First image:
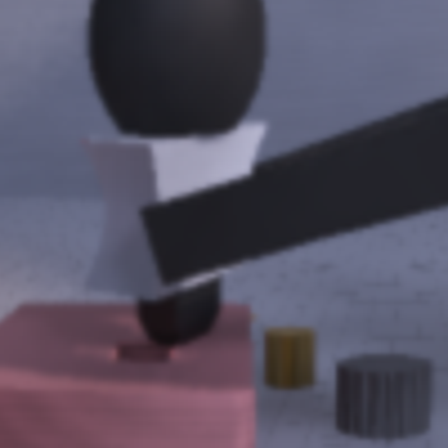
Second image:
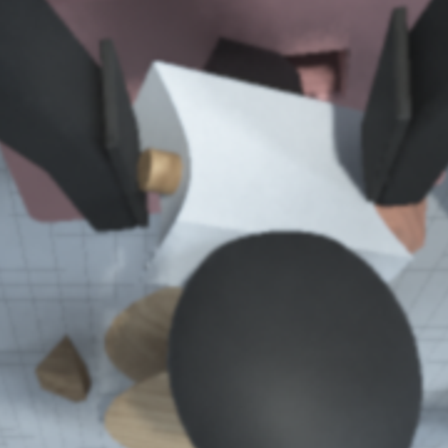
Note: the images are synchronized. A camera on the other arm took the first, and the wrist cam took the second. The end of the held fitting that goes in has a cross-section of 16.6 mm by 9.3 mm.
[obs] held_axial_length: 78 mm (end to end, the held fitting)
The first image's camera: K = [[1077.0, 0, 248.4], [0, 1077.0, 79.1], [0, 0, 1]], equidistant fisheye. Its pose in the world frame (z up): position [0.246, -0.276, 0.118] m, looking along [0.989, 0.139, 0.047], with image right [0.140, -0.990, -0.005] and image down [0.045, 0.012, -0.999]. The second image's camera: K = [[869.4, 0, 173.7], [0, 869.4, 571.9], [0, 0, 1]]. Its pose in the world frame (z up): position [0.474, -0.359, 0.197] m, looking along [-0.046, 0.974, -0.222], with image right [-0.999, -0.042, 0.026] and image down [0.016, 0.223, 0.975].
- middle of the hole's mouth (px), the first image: (142, 351)
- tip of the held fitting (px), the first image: (180, 337)
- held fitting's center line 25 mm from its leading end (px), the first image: (179, 215)
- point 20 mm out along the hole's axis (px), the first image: (141, 248)
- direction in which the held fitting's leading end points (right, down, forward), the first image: [0.00, 1.00, 0.06]
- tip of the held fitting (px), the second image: (241, 59)
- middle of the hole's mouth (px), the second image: (295, 79)
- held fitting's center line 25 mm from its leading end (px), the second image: (262, 182)
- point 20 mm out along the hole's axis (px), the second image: (301, 176)
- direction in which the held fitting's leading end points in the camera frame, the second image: [-0.13, -0.96, 0.24]
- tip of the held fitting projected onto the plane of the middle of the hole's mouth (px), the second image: (240, 55)
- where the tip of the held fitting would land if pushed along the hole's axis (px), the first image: (180, 341)

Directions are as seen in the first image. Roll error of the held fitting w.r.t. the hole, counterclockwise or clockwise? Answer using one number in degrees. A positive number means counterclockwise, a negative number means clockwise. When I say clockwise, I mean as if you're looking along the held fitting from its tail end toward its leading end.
-29

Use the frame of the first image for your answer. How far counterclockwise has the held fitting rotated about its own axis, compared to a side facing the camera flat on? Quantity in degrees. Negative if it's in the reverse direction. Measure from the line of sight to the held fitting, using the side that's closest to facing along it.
-32

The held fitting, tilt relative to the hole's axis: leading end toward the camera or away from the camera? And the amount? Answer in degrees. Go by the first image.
away, 6 degrees

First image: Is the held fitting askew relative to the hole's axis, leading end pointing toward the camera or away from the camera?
away

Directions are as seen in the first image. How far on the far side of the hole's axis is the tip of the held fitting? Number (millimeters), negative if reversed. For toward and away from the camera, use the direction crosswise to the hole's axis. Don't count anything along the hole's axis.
9.1

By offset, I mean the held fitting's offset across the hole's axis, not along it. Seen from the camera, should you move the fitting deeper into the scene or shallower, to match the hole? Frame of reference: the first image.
Shallower

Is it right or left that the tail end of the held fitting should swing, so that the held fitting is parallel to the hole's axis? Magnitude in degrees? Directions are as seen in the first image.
0 degrees

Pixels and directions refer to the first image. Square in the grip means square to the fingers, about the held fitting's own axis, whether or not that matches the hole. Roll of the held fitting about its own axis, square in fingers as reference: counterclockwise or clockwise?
clockwise

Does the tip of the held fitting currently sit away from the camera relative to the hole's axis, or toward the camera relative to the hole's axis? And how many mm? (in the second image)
toward, 7.2 mm

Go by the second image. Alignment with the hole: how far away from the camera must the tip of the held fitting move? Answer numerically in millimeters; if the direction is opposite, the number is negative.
7.2
